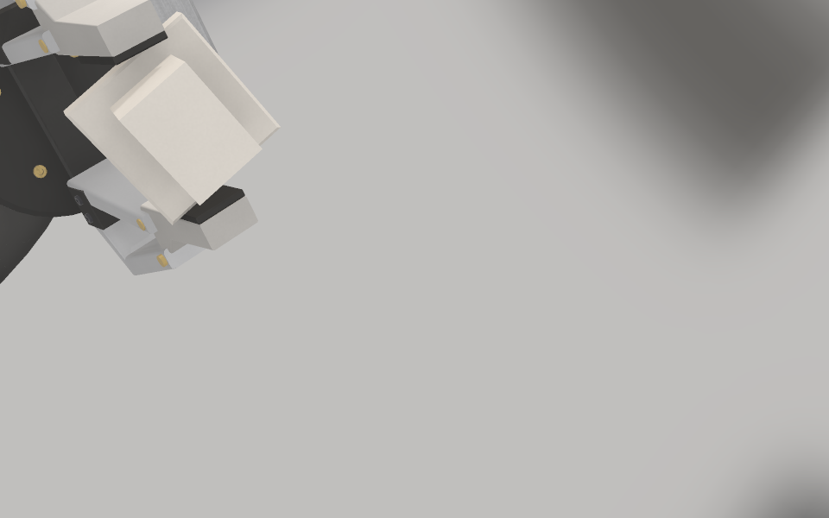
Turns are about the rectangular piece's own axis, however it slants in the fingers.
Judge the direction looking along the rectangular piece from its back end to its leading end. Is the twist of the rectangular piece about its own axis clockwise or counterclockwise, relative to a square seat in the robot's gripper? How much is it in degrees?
16° clockwise
